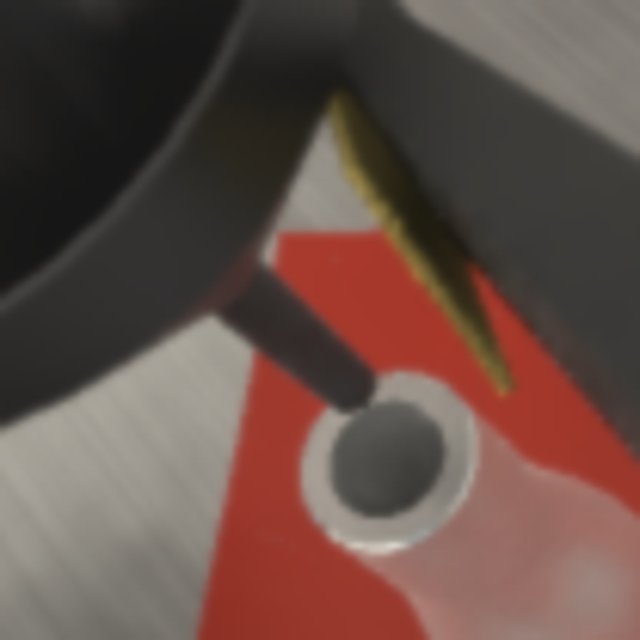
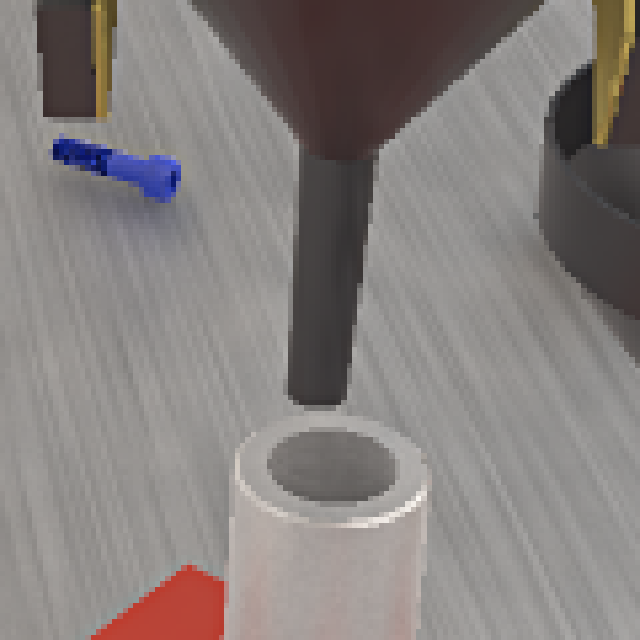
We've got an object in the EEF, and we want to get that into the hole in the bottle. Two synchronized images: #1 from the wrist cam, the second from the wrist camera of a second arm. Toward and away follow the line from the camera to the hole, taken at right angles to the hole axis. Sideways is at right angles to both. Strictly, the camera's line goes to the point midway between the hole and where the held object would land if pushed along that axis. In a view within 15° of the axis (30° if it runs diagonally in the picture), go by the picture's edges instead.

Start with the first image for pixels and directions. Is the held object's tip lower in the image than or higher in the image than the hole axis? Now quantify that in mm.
3 mm higher
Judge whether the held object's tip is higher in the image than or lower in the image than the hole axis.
Higher
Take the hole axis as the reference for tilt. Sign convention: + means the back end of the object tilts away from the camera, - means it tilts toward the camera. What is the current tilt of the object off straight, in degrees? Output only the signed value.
+2
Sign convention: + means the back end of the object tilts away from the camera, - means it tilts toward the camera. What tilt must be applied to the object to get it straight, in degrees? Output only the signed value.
-2
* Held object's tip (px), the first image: [350, 387]
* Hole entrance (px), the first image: [386, 458]
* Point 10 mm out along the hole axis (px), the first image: [336, 416]
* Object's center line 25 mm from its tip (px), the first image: [205, 259]
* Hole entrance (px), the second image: [332, 466]
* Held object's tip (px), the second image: [316, 391]
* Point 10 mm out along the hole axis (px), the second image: [340, 361]
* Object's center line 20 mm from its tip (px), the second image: [336, 173]
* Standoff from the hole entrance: 9 mm
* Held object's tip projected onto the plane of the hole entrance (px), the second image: [309, 482]
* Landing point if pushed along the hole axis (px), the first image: [392, 424]
